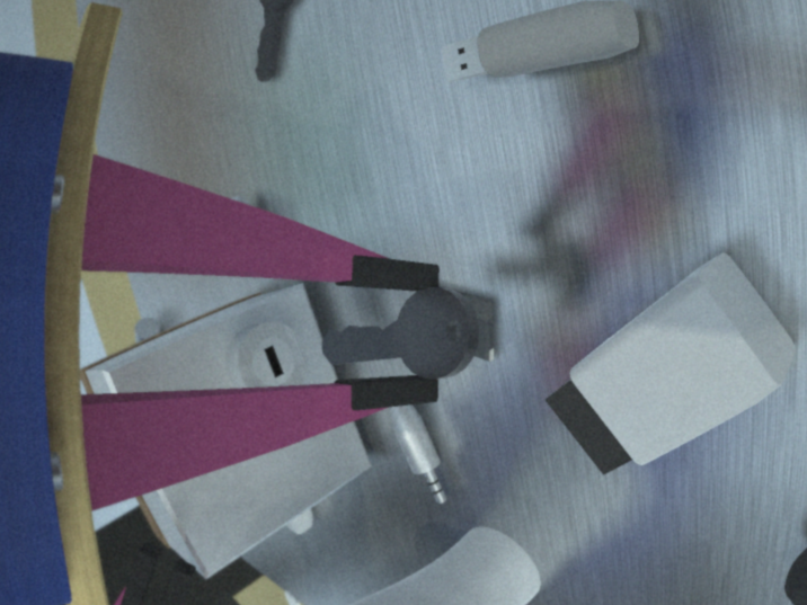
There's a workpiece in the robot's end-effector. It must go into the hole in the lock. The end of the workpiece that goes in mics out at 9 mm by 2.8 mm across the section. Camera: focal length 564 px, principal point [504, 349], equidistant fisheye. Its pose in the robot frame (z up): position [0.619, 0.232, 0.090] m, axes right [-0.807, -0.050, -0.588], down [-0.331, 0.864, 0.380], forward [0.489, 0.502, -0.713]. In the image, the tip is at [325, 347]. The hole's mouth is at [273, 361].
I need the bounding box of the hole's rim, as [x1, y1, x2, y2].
[263, 344, 283, 378]
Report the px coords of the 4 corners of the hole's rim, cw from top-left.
[263, 349], [272, 344], [283, 373], [274, 378]
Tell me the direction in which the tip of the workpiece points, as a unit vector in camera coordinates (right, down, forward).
[-0.87, 0.09, 0.49]
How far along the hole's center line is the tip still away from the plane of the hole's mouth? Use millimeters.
39 mm
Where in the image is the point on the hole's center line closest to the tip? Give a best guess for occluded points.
[339, 357]
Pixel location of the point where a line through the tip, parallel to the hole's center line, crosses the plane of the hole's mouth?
[261, 353]
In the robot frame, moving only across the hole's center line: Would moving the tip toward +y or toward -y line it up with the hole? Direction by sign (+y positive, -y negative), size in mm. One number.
4
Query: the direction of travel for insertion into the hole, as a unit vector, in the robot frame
[0.92, 0.40, 0.00]
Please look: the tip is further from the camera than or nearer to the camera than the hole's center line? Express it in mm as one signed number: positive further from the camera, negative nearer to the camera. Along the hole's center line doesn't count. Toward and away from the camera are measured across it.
-4
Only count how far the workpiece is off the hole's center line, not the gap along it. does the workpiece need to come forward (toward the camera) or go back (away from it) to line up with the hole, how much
back, 4 mm
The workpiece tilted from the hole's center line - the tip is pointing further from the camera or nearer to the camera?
Nearer
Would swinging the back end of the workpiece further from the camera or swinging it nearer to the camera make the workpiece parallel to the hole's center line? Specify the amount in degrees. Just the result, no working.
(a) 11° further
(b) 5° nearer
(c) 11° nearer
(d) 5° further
c
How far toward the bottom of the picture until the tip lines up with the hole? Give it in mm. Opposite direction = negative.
3
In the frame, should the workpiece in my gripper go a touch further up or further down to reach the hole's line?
down
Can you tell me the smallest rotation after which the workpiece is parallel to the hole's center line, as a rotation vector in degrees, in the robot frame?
[-5, 10, 2]
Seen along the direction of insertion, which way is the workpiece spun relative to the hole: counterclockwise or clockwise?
It's spun clockwise.
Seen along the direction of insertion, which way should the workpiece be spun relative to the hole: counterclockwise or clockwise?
It should be spun counterclockwise.
